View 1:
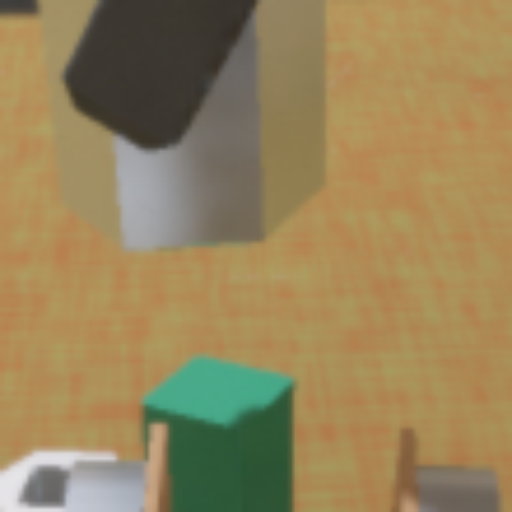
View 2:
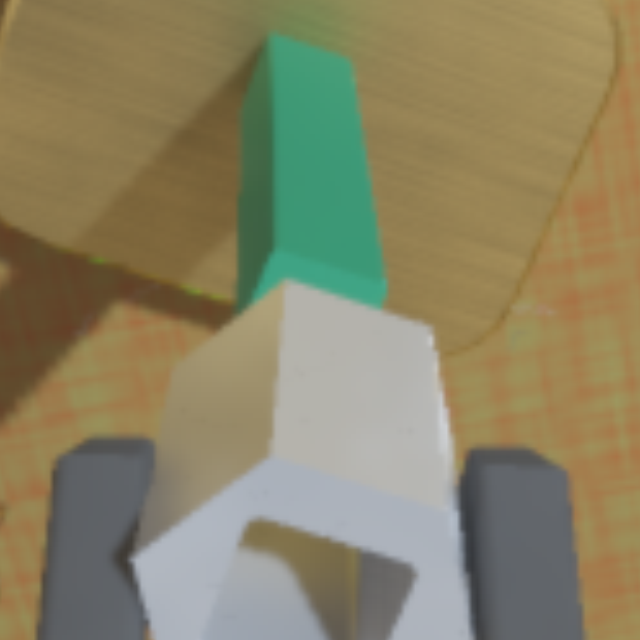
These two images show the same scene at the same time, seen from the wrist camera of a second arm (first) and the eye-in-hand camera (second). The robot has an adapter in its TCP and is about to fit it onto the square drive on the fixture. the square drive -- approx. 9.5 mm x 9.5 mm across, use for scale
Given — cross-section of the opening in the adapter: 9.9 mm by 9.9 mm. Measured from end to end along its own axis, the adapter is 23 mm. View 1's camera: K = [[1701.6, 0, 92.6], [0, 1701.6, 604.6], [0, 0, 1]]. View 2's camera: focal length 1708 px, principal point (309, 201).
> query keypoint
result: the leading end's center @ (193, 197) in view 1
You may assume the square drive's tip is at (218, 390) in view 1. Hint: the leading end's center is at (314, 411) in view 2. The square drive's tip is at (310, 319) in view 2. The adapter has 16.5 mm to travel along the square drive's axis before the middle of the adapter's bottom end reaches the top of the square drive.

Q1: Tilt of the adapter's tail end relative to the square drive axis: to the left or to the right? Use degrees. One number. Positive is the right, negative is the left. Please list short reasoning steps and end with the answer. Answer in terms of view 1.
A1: Leading end at (193, 197)
10 mm back along its center line: (185, 68)
If it were straight, that would be at (189, 65)
The difference has a component of 4.0 px to the left
At about 13.86 px/mm, that's 4.0 / 13.86 = 0.3 mm
Its tail end leans asin(0.3 / 10) = 2° that way, so its leading end points to the right
Answer: -2
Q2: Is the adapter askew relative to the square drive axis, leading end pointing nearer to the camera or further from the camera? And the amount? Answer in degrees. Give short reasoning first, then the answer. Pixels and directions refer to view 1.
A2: Leading end at (193, 197)
10 mm back along its center line: (185, 68)
If it were straight, that would be at (189, 65)
The difference has a component of 2.0 px nearer to the camera
At about 4.44 px/mm, that's 2.0 / 4.44 = 0.5 mm
Its tail end leans asin(0.5 / 10) = 3° that way, so its leading end points further from the camera
Answer: 3 deg further
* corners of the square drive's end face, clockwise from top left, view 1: (137, 402), (197, 354), (297, 377), (240, 429)
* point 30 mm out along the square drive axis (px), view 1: (209, 15)
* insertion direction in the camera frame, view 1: [0.06, 0.82, 0.58]
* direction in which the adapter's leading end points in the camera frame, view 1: [0.09, 0.79, 0.61]
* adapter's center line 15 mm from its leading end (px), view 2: (309, 534)
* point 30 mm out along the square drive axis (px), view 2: (324, 545)
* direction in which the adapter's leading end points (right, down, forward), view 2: [0.02, -0.37, 0.93]
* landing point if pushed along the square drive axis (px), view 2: (308, 302)
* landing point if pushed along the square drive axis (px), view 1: (199, 390)
